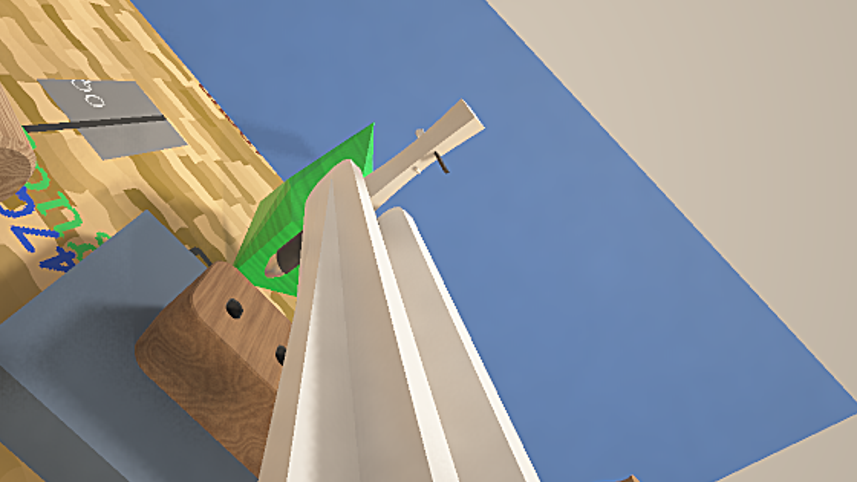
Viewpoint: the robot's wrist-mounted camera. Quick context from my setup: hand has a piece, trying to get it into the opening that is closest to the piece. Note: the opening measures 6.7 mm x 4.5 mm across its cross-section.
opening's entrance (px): (234, 308)
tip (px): (266, 273)
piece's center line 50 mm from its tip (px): (422, 152)
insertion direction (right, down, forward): [-0.69, 0.63, 0.35]
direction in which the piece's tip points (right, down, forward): [-0.72, 0.60, 0.34]
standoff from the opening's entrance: 14 mm
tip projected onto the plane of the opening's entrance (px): (230, 304)
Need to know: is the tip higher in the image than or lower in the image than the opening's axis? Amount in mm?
higher, 1 mm
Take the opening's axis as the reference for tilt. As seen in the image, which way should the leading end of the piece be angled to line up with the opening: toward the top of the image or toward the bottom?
bottom
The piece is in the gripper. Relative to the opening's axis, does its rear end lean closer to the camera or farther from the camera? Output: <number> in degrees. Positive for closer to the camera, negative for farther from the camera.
0
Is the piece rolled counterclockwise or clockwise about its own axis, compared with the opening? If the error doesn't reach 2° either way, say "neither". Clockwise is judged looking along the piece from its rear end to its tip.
counterclockwise
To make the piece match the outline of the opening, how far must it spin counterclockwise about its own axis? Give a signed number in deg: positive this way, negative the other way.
-24
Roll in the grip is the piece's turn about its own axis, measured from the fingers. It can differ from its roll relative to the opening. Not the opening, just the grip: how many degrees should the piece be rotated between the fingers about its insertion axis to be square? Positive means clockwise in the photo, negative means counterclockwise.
17°
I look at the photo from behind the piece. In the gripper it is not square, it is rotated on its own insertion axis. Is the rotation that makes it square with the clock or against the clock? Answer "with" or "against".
with
